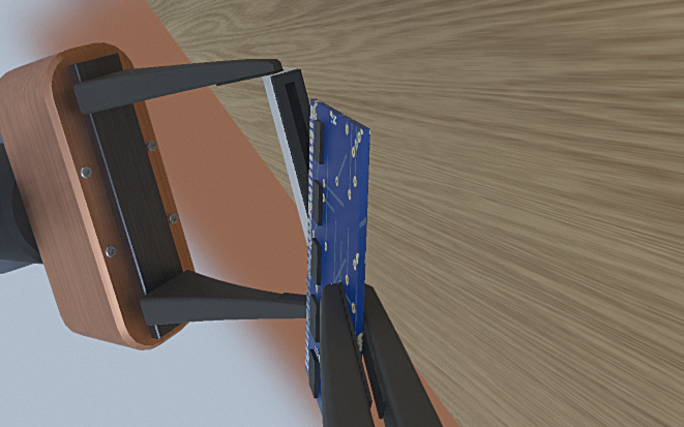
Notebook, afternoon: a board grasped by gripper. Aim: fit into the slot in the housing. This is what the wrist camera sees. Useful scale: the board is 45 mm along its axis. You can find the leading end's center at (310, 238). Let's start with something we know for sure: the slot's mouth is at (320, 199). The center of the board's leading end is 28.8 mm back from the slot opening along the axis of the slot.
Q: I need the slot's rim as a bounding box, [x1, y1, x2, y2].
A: [284, 82, 353, 311]
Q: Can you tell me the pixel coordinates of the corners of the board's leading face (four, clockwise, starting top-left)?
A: (310, 104), (316, 104), (311, 362), (305, 362)
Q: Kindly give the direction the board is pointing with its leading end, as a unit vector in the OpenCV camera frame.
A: [-0.05, -0.17, 0.98]
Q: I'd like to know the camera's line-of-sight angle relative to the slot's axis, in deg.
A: 17.5°
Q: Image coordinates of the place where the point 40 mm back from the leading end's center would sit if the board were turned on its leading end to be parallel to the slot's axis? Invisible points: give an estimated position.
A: (349, 300)
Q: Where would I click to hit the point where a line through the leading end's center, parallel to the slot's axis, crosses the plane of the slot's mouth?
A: (292, 209)
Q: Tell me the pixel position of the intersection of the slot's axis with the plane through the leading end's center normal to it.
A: (342, 226)
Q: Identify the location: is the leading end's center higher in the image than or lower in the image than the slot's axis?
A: Lower
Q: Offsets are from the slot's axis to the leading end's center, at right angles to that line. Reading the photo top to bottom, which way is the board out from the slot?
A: Toward the bottom
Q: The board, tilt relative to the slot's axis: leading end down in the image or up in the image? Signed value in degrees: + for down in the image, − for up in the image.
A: -2.2
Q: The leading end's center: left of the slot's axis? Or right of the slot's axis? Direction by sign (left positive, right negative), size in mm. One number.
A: 8.0
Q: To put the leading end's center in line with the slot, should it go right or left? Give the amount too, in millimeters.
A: Right, 8.0 mm
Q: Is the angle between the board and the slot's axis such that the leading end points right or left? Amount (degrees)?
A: Left, 0.9°
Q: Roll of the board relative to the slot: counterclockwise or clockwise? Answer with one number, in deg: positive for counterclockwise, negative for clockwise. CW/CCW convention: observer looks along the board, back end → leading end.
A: -15.2
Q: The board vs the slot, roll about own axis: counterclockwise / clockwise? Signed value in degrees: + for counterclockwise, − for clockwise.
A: -15.2
